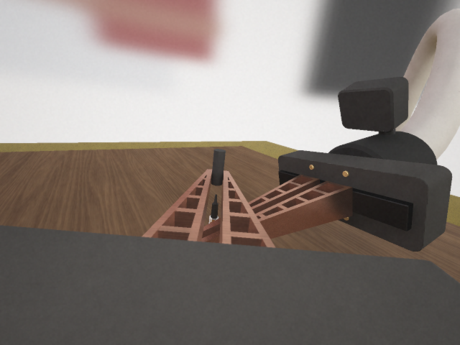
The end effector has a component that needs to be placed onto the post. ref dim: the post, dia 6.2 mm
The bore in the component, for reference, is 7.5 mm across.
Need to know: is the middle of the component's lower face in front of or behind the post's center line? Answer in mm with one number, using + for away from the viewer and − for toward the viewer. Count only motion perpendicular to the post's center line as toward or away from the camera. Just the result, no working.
-0.1
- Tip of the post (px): (216, 194)
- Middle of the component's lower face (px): (216, 183)
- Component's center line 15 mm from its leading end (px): (218, 167)
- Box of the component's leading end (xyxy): [211, 181, 222, 186]
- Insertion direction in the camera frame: [-0.10, 0.95, 0.31]
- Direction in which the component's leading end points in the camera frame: [-0.10, 0.95, 0.31]
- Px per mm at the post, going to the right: 1.1
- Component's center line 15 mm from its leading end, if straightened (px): (218, 167)
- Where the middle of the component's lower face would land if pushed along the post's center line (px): (215, 194)
